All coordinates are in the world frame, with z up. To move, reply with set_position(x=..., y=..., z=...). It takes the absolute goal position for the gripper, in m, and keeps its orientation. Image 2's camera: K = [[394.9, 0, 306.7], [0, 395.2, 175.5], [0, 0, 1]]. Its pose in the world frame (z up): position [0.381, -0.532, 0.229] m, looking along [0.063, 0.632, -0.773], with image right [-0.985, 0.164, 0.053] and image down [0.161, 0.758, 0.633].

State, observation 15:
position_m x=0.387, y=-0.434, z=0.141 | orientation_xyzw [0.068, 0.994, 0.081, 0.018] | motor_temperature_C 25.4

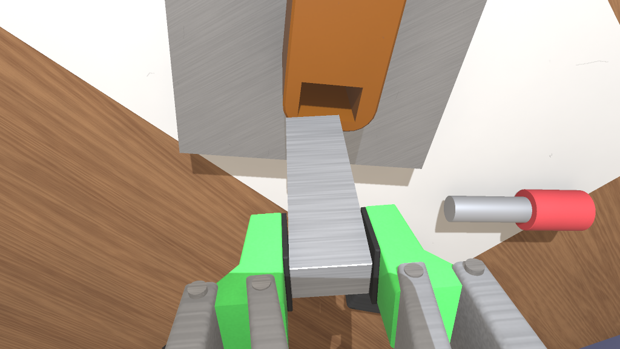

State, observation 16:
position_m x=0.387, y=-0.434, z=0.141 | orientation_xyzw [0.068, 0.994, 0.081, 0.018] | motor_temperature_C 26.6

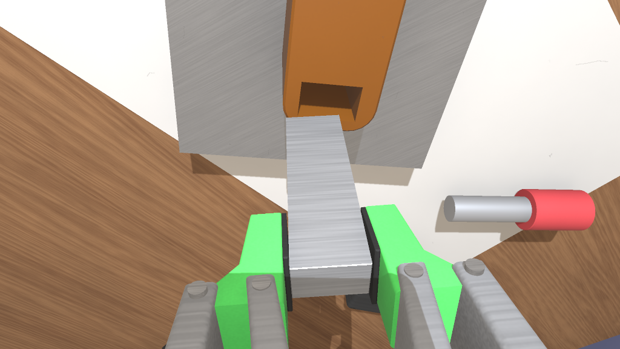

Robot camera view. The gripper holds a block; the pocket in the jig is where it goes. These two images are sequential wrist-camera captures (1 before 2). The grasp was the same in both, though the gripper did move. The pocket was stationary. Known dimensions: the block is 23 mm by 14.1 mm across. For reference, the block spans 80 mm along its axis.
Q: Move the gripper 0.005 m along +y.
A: set_position(x=0.387, y=-0.429, z=0.141)
